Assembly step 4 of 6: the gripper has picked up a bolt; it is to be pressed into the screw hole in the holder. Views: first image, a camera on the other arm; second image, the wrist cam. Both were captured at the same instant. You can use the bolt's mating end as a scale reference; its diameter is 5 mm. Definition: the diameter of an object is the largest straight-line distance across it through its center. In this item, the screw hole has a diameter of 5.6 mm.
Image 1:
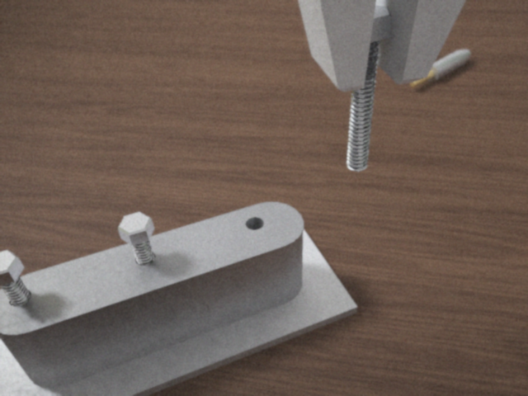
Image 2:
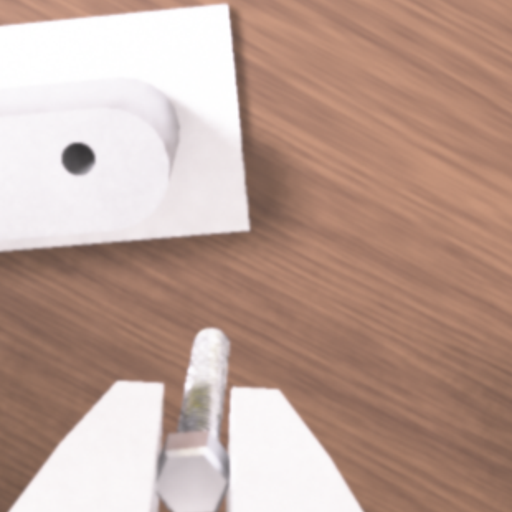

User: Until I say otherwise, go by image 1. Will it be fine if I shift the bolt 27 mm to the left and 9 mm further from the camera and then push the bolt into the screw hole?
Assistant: Yes. It's already straight, so go ahead.
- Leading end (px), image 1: [356, 165]
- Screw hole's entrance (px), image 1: [254, 223]
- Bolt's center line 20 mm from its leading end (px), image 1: [363, 91]
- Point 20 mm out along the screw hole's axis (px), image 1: [250, 171]
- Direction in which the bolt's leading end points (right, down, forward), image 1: [0.07, 0.75, 0.66]
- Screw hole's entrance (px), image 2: [78, 159]
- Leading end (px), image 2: [212, 344]
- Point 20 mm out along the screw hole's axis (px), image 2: [58, 194]
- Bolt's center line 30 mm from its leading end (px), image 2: [195, 452]
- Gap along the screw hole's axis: 29 mm
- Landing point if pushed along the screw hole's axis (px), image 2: [218, 271]
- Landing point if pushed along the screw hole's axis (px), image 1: [347, 248]

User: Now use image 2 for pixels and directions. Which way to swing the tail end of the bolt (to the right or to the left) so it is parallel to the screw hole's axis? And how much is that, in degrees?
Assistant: Right, 1 degree
